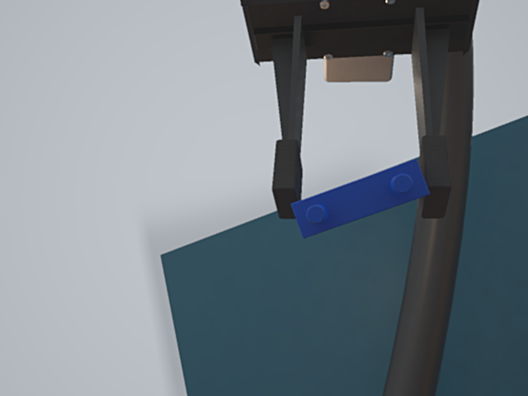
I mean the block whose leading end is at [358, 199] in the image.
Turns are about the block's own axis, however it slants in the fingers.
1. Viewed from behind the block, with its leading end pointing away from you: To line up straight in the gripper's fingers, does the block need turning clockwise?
No

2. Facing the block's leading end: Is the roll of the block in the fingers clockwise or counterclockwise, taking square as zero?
Counterclockwise
